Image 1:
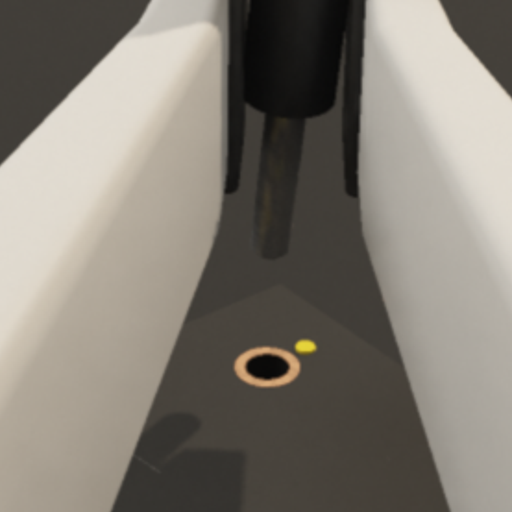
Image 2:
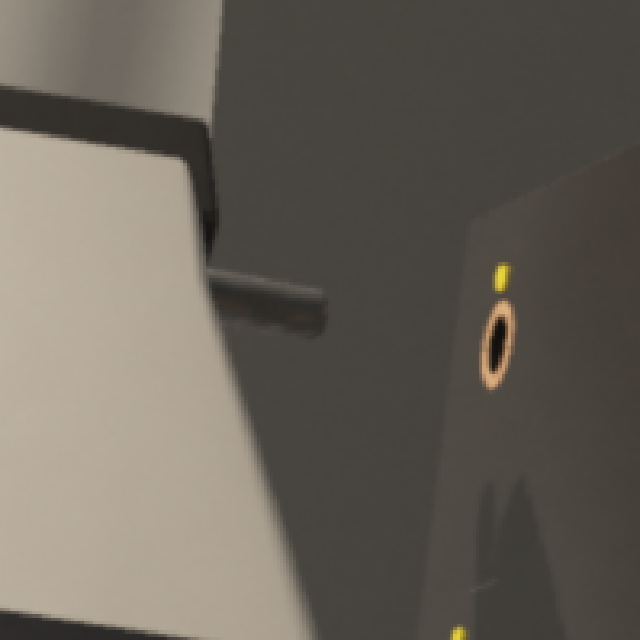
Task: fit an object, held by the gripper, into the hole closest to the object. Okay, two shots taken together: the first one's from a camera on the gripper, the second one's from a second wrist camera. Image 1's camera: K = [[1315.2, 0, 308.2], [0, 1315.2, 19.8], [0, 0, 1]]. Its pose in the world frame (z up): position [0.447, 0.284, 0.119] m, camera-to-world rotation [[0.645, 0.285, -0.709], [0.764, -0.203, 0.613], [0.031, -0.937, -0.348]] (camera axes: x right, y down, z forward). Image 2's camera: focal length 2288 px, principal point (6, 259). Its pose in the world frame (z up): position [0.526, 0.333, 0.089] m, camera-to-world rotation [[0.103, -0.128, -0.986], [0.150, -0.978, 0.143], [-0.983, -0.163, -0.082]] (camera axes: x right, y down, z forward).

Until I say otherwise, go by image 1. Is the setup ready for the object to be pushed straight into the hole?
No. Tilt the object's rear end 5° to the left and 5° further from the camera, pivoting on its tip. Then push it straight in.
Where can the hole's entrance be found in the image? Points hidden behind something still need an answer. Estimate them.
(267, 367)
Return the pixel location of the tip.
(269, 251)
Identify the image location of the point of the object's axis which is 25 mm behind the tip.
(295, 29)
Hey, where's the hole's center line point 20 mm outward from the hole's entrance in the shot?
(271, 196)
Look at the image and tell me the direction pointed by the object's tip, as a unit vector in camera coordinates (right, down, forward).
[-0.11, 0.90, 0.42]
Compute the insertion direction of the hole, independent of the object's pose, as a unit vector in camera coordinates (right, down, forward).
[-0.03, 0.94, 0.35]
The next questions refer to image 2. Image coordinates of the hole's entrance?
(497, 344)
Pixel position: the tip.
(321, 317)
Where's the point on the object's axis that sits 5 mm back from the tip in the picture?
(259, 305)
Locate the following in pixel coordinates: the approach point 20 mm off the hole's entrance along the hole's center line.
(242, 302)
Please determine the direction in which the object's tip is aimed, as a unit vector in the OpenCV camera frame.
[0.96, 0.18, 0.19]
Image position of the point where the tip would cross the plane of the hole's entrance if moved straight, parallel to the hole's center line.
(497, 345)
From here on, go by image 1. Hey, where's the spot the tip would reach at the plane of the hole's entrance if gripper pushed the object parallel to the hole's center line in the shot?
(266, 367)
